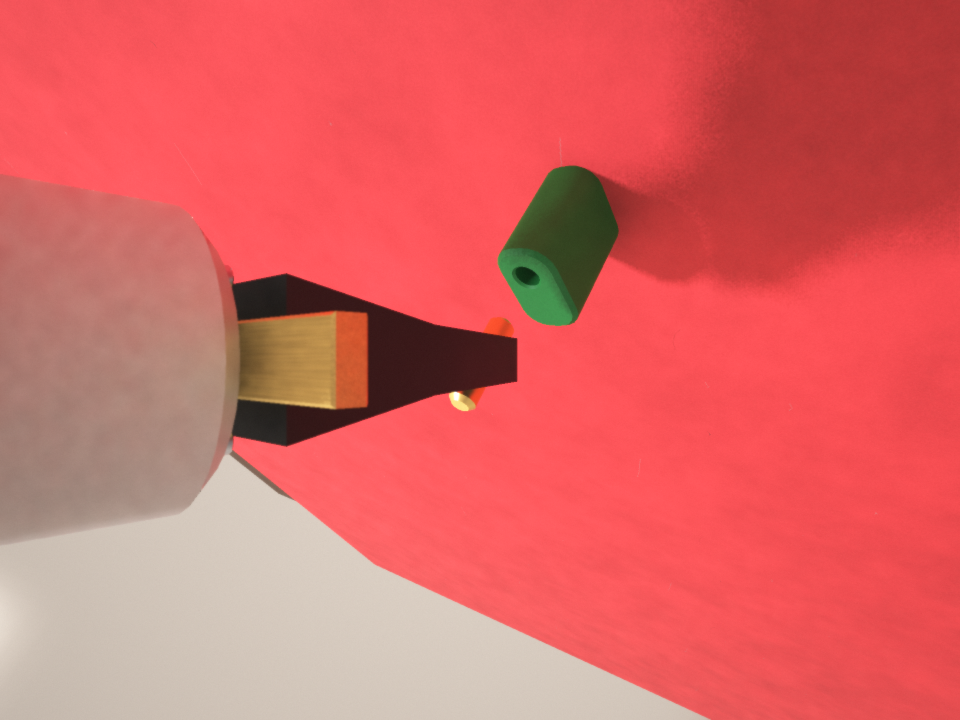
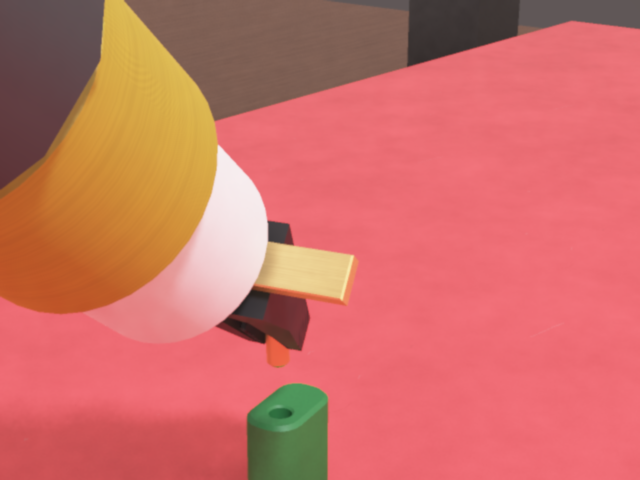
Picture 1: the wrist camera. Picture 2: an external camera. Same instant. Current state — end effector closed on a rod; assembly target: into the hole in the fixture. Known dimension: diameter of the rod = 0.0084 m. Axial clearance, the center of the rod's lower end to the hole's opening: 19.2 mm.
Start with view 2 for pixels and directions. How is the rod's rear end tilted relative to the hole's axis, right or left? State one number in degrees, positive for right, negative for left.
-2

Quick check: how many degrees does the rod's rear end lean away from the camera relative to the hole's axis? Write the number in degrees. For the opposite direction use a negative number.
1

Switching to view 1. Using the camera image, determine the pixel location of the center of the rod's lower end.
(503, 323)

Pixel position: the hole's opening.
(526, 278)

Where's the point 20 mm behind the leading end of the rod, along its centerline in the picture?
(476, 374)

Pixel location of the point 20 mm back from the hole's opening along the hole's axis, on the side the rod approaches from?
(500, 324)

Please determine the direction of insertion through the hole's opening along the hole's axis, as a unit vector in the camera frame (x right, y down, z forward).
[0.44, -0.78, 0.46]

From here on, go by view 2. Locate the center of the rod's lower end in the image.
(278, 364)

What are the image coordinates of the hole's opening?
(280, 411)

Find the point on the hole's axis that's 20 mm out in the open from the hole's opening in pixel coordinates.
(279, 363)

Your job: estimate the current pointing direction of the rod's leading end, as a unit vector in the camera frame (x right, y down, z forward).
[0.03, 0.94, 0.34]

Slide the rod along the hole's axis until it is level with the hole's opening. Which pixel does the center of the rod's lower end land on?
(278, 411)

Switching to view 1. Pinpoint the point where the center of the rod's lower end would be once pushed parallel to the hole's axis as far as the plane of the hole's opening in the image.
(528, 278)
